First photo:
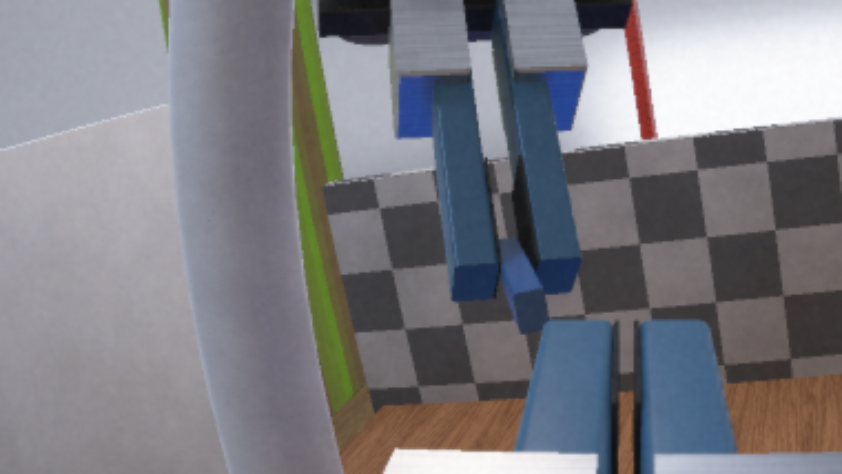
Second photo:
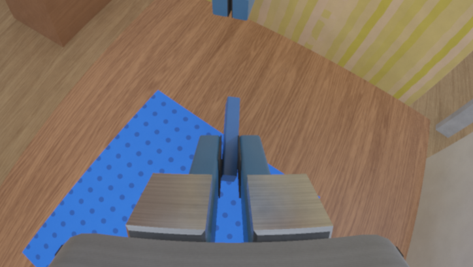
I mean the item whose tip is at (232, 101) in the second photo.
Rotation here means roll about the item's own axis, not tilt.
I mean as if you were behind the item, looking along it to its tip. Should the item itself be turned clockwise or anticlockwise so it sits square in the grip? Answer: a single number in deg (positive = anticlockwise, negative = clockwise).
9
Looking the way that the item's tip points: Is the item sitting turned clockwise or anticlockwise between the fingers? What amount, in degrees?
clockwise, 9°
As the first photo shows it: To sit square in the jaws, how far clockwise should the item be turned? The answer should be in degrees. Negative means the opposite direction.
9
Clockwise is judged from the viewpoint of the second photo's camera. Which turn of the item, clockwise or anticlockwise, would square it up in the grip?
anticlockwise
